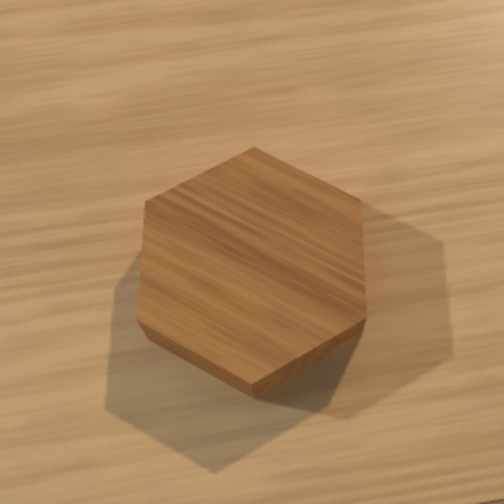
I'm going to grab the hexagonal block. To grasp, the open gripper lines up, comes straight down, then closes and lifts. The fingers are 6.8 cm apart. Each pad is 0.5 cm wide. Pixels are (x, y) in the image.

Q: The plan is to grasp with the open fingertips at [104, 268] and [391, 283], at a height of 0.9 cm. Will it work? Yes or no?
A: Yes
